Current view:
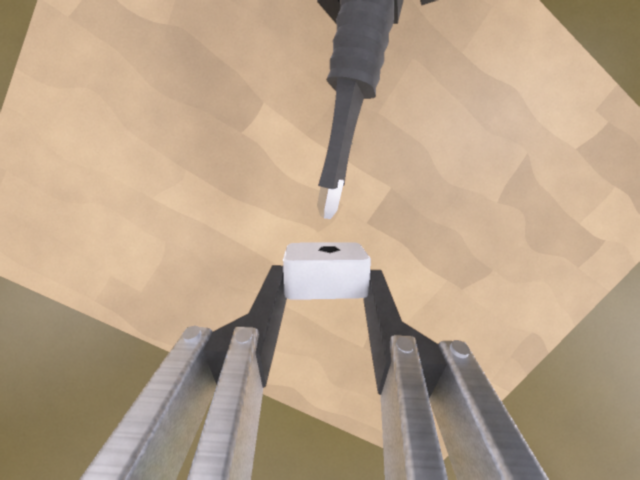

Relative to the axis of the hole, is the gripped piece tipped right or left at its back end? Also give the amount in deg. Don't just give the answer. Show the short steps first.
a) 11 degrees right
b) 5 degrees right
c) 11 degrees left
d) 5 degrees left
Tip at [325, 217]
50 mm back along its center line: [354, 75]
If it were straight, that would be at [327, 76]
The difference has a component of 26.8 px right
At about 2.92 px/mm, that's 26.8 / 2.92 = 9.2 mm
Its back end leans asin(9.2 / 50) = 11° that way, so its tip points left
Final answer: a
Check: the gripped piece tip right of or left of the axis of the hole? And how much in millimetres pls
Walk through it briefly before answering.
Tip at [325, 217], hole at [329, 249]
Gap along the axis ≈ 14.0 mm
Pushed straight in, it lands at [325, 249]
Its miss has a component of 3.7 px left
Scale that way ≈ 2.33 px/mm
Offset = 3.7 / 2.33 = 1.6 mm
Final answer: 1.6 mm left
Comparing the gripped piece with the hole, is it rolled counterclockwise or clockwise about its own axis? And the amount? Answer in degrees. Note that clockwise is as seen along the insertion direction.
21 degrees clockwise
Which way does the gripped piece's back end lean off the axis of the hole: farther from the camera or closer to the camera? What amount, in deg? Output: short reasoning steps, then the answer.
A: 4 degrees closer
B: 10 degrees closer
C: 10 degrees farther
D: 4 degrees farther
If it were straight, the gripped piece would be seen about 79° from end-on
It's seen about 75° from end-on
Its back end leans 79 - 75 = 4° closer to the camera, so its tip points farther from the camera
Final answer: A
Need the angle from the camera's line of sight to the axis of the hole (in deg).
71
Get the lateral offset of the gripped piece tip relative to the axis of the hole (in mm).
1.6
